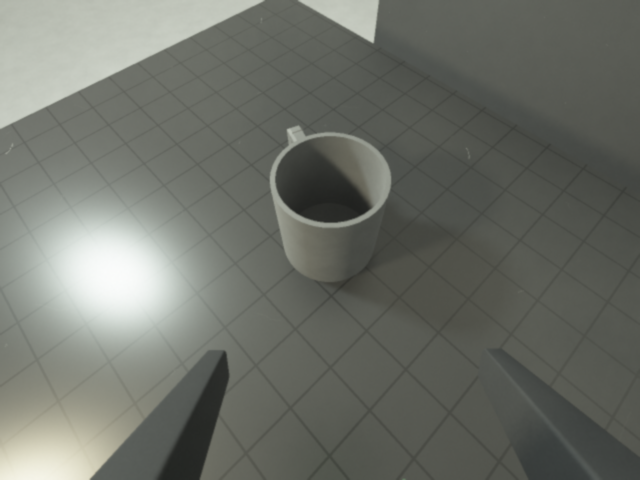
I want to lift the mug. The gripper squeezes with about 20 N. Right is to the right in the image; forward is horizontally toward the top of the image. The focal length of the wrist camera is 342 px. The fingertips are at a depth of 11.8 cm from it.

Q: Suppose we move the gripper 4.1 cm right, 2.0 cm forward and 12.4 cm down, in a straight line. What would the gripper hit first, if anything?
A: Nothing
